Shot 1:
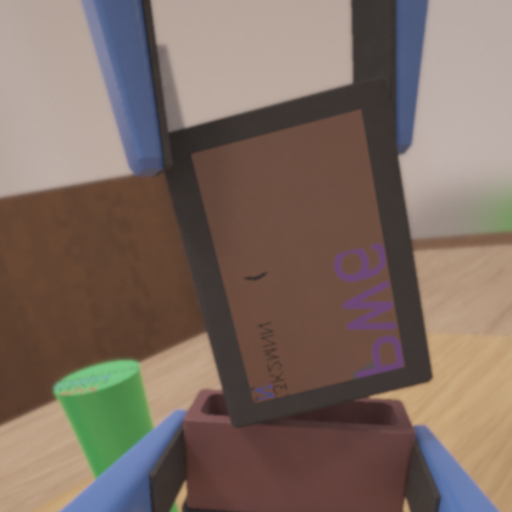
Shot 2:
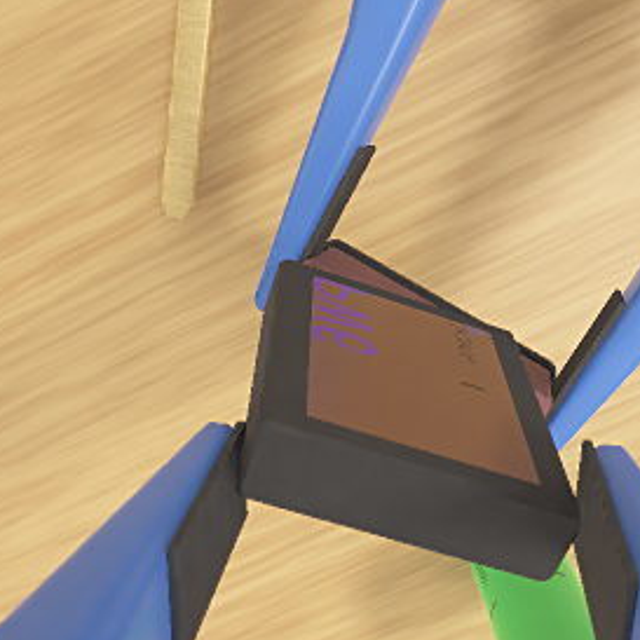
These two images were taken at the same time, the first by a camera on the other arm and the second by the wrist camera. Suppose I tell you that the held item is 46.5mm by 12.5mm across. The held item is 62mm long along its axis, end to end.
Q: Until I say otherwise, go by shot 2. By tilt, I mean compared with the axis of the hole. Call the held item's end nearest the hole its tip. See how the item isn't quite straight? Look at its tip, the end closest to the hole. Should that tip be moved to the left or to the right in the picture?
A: Right
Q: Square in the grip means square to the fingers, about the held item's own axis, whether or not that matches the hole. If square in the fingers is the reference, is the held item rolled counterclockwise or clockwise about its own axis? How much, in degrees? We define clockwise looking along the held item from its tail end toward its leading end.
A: Clockwise, 19°
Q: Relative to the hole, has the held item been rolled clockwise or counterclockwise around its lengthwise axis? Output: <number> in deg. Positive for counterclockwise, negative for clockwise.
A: 8
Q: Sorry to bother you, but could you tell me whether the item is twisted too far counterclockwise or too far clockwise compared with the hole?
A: Counterclockwise
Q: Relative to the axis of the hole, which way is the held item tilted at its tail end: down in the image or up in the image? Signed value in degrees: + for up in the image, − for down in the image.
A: -13
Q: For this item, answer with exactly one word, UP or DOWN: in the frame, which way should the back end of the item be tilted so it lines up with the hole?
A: UP
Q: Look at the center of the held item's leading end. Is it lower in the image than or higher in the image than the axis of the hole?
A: Higher
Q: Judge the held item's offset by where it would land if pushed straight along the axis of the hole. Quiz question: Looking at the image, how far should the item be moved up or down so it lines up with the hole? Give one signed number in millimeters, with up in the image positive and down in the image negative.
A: -12 mm
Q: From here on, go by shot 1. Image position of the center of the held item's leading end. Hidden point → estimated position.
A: (329, 400)
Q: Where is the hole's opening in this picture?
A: (298, 408)
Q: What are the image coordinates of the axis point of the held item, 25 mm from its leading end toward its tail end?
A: (306, 293)
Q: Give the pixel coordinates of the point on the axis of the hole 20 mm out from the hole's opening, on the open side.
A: (302, 332)
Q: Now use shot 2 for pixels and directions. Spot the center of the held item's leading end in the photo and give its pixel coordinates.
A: (389, 323)
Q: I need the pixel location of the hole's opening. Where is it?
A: (402, 376)
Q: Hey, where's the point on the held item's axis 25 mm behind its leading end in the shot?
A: (397, 384)
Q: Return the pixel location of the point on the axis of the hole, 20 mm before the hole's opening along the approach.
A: (388, 402)
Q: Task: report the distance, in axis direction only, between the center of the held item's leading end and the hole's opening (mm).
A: 6 mm
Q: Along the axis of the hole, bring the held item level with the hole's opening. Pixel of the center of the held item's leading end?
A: (394, 317)
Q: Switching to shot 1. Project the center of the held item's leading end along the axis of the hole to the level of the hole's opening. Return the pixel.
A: (327, 425)
